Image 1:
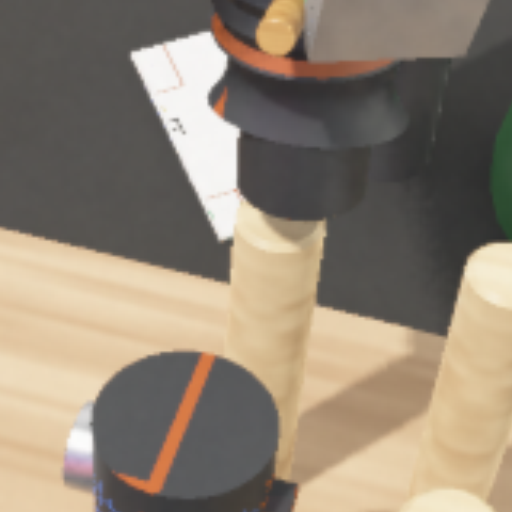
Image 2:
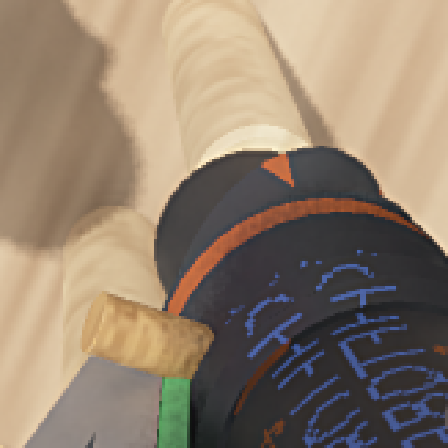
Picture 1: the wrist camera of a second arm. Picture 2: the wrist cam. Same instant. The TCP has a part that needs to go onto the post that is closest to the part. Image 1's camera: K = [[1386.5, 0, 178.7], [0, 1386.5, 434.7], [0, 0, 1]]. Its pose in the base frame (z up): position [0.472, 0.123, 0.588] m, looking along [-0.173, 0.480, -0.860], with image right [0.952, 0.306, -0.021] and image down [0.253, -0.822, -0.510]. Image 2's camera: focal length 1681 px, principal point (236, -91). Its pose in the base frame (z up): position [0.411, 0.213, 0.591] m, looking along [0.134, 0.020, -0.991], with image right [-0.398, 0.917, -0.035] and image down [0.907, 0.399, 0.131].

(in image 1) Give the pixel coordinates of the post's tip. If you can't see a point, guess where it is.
(280, 215)

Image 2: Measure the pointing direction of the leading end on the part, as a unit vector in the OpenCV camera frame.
[-0.21, -0.17, 0.96]

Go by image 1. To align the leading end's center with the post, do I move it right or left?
Left

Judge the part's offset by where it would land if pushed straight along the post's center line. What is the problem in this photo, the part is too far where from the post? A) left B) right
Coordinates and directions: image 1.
B

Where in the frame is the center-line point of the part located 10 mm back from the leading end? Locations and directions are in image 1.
(306, 107)

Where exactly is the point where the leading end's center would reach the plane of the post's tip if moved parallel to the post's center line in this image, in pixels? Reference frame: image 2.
(241, 212)

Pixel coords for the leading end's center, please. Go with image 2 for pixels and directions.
(249, 241)

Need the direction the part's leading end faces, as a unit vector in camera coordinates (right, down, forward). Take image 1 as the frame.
[0.00, 0.71, 0.71]

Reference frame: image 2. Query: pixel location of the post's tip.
(259, 192)

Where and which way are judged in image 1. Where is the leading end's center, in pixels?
(301, 184)

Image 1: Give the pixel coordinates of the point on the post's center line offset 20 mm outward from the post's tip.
(295, 76)

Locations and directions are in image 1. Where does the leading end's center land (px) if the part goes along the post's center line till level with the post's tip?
(296, 223)

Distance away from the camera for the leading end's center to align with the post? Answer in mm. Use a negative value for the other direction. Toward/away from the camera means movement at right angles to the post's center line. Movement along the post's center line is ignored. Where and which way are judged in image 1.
1.0

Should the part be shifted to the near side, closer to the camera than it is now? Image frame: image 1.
No

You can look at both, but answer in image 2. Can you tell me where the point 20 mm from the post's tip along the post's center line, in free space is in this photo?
(289, 294)

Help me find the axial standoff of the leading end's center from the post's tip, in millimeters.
6.0

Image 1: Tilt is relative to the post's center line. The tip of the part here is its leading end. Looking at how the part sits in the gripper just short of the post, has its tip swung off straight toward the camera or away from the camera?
Its tip has swung 7° toward the camera.

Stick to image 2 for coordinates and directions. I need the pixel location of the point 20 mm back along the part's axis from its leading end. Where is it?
(315, 352)
